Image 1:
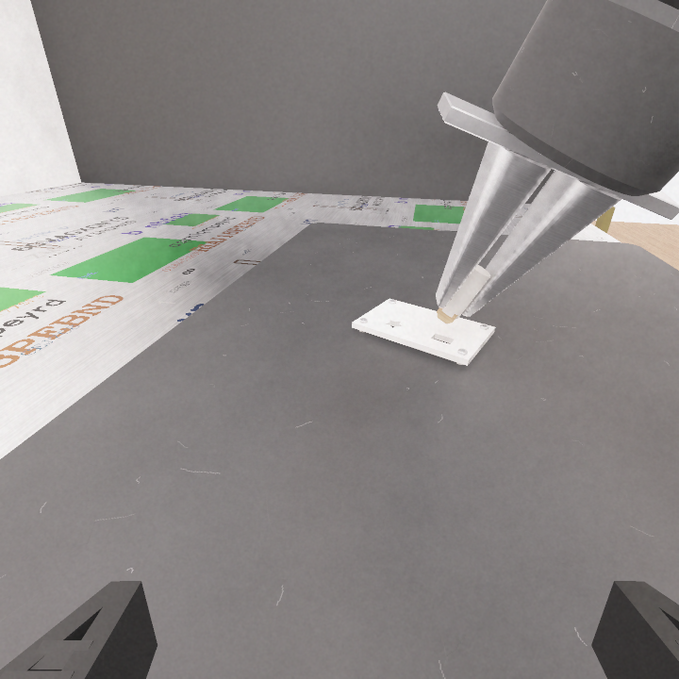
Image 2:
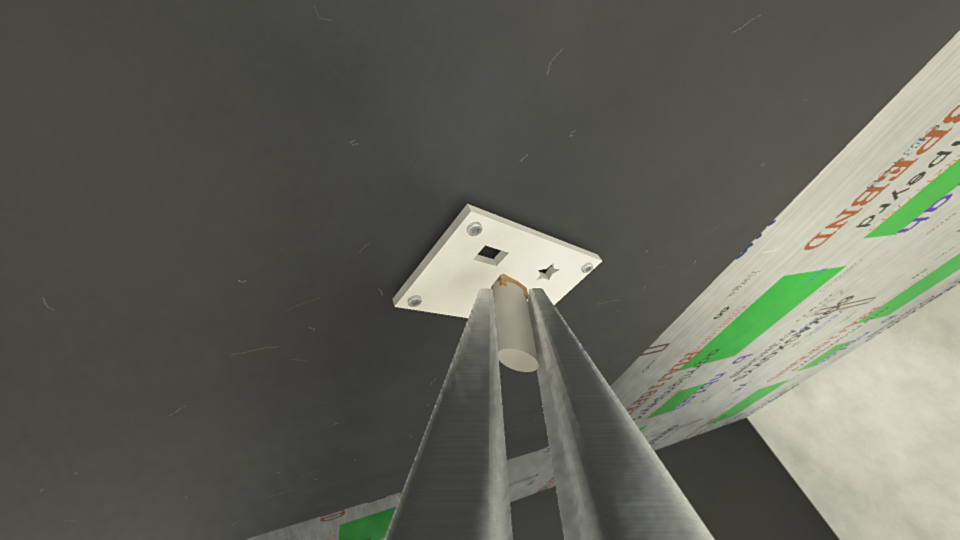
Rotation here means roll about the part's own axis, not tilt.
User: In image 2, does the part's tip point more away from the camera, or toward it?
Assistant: Away

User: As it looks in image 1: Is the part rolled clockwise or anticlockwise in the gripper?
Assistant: Clockwise

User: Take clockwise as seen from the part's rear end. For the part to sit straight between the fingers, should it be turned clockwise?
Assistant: No
